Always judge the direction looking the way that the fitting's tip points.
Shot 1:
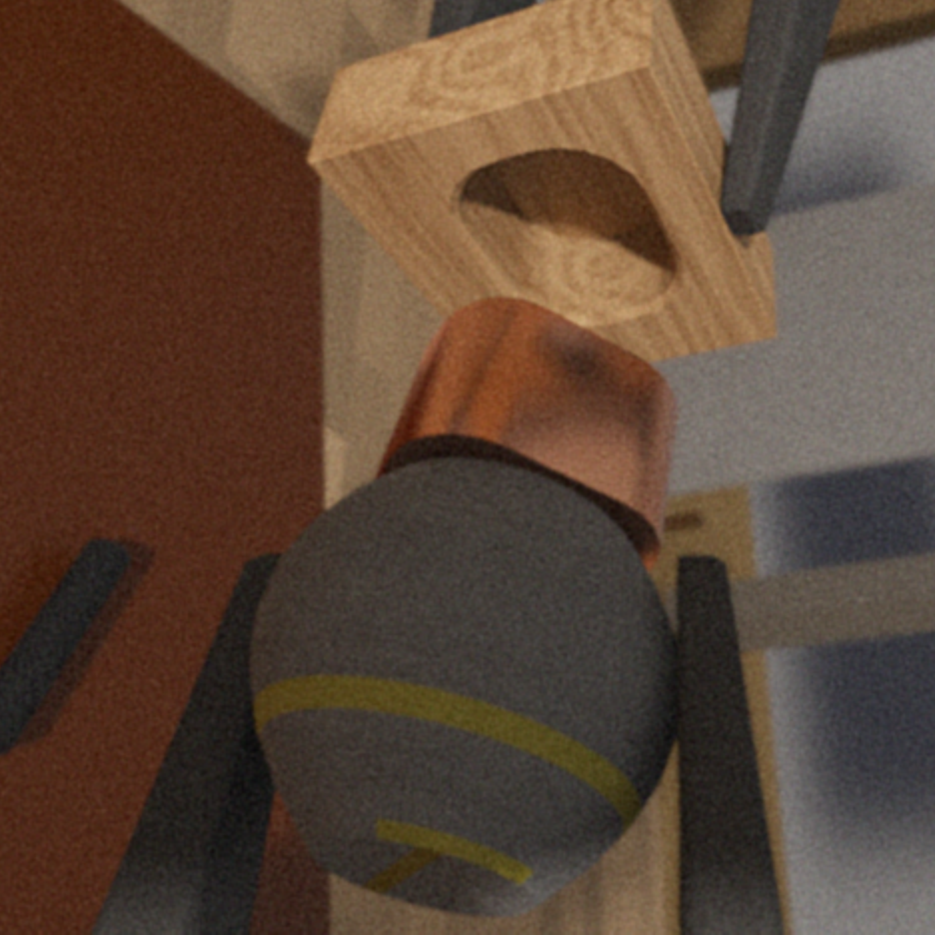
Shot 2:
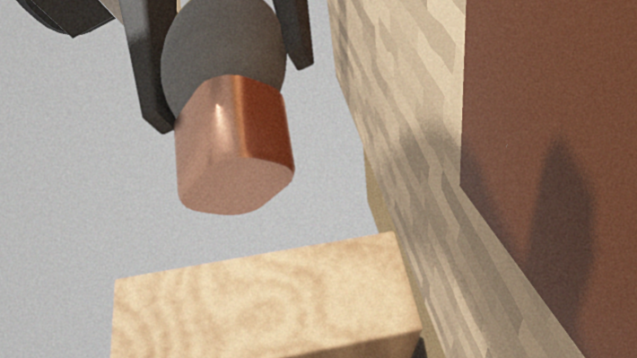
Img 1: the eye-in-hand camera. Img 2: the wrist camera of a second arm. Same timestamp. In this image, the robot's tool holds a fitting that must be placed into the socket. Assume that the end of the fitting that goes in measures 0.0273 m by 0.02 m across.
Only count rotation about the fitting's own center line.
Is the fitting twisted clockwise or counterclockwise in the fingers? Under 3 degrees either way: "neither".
clockwise

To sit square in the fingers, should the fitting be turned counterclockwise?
yes
